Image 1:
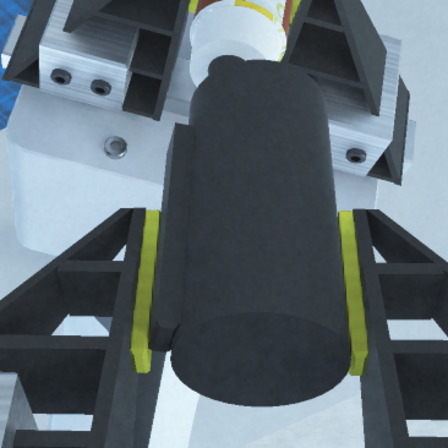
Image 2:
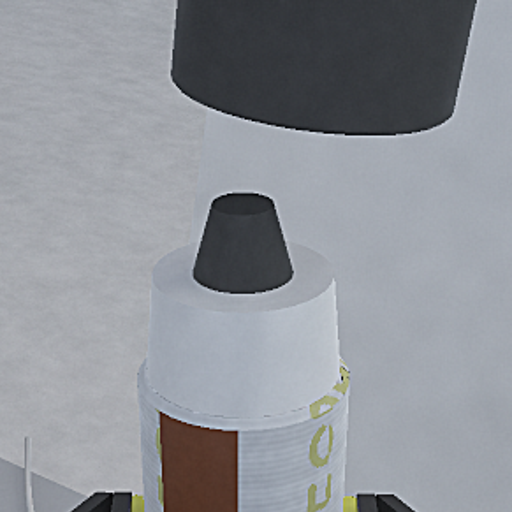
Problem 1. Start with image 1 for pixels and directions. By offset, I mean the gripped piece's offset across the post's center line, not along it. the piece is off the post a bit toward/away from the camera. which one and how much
toward, 3.7 mm
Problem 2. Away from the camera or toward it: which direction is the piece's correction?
Away from the camera.
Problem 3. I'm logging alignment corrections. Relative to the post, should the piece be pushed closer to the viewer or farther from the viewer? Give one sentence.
It should be pushed farther from the viewer.
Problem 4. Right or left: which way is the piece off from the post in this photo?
It's off to the right.
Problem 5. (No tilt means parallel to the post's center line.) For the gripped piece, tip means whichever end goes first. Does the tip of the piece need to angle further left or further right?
Further right
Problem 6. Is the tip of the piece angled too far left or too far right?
Too far left
